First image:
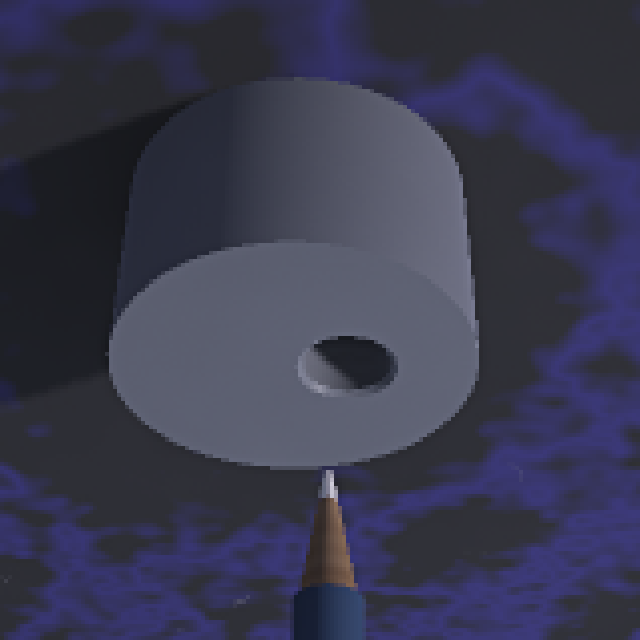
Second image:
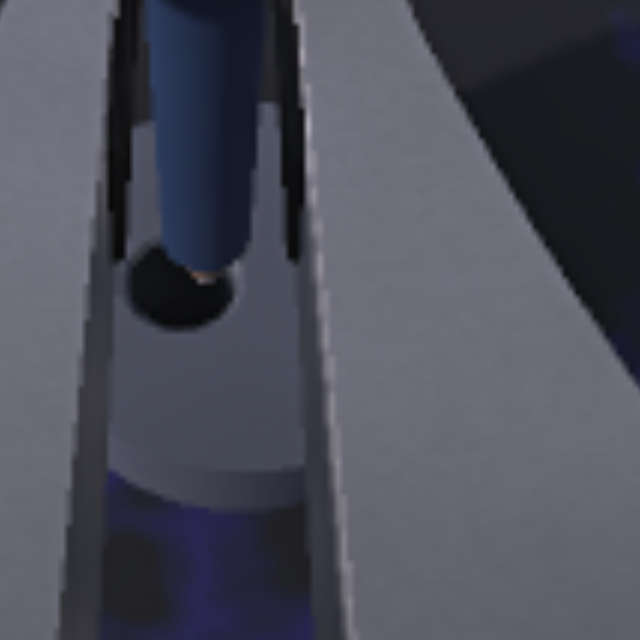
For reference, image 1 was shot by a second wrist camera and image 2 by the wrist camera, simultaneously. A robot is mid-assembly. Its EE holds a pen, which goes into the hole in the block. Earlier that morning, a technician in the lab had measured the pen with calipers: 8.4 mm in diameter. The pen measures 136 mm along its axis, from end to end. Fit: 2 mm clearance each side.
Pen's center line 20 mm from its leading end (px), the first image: (327, 613)
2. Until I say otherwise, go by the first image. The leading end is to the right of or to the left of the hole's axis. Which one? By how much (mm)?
Left, 2.7 mm
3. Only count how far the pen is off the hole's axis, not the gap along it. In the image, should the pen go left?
No
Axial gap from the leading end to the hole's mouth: 21.9 mm
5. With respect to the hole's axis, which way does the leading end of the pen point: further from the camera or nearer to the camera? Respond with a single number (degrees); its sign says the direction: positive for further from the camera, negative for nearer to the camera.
0
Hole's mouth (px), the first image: (347, 368)
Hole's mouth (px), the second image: (182, 282)
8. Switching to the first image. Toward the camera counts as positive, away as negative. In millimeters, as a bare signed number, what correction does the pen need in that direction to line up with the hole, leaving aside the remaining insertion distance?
-6.4
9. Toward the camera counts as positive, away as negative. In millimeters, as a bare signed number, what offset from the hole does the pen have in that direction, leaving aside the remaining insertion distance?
6.4
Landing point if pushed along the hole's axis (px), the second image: (206, 328)
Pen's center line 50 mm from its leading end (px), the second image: (206, 127)
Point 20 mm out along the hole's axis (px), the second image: (180, 236)
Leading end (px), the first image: (327, 471)
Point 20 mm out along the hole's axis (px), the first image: (348, 485)
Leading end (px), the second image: (206, 282)
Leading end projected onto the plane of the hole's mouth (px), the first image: (327, 339)
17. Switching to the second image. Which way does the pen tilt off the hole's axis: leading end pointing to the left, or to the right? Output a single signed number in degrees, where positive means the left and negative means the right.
0
